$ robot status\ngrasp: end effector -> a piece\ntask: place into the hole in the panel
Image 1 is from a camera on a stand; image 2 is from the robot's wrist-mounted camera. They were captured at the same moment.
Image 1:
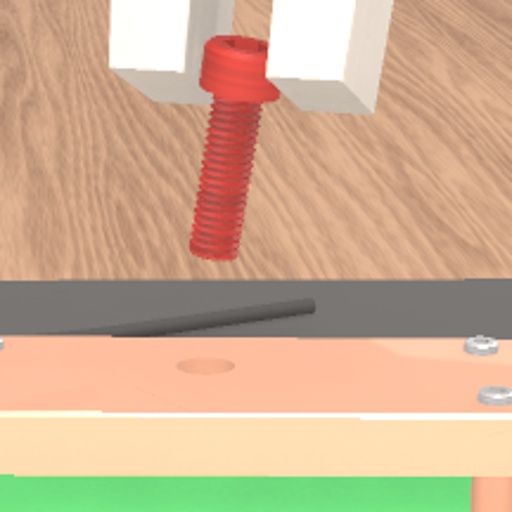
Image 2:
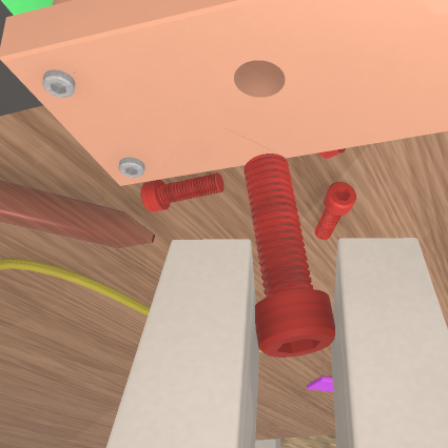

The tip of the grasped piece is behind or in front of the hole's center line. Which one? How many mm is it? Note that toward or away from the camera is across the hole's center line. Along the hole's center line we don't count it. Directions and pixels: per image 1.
in front, 0.5 mm

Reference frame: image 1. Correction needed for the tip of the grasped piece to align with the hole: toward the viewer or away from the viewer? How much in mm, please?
away, 0.5 mm

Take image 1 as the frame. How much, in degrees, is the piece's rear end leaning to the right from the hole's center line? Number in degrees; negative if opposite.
9

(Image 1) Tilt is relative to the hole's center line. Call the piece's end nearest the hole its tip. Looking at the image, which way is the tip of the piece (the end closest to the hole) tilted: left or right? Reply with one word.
left

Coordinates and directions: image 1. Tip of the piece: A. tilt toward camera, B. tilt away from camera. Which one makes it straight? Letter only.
A

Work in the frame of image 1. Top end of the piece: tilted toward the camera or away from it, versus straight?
Toward

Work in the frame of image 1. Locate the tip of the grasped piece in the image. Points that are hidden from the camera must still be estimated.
(213, 253)

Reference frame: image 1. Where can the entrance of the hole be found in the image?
(205, 366)

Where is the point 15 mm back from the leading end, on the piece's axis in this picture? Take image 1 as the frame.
(233, 128)

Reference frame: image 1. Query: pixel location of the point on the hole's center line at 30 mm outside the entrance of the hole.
(205, 114)

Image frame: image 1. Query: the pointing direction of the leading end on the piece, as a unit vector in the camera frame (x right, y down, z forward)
[-0.17, 0.89, 0.42]

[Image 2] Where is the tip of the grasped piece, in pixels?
(265, 166)

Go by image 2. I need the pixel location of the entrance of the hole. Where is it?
(259, 79)

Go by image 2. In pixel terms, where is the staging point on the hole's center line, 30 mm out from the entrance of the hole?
(256, 279)

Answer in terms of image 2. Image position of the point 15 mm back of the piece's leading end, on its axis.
(285, 270)

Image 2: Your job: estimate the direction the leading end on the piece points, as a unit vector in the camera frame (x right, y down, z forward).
[-0.17, -0.93, 0.32]

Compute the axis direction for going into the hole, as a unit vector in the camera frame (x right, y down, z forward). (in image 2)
[0.00, -0.94, 0.34]

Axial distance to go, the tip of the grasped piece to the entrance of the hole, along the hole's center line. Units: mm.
13.9 mm

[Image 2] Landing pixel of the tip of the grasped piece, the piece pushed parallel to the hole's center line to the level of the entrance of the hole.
(266, 80)

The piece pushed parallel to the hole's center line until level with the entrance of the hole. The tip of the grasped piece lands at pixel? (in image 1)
(213, 367)
